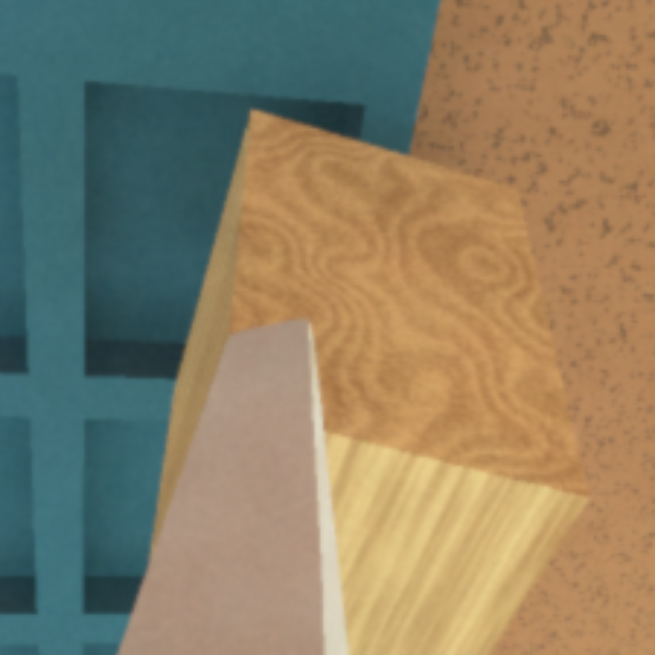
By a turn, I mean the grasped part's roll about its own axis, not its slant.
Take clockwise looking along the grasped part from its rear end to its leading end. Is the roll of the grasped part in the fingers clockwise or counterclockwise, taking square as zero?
clockwise

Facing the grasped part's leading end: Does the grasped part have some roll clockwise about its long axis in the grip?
no

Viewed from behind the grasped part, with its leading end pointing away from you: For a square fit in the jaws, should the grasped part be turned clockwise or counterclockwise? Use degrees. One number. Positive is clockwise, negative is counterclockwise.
-31

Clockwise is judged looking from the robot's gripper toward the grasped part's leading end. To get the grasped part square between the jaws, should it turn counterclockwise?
yes
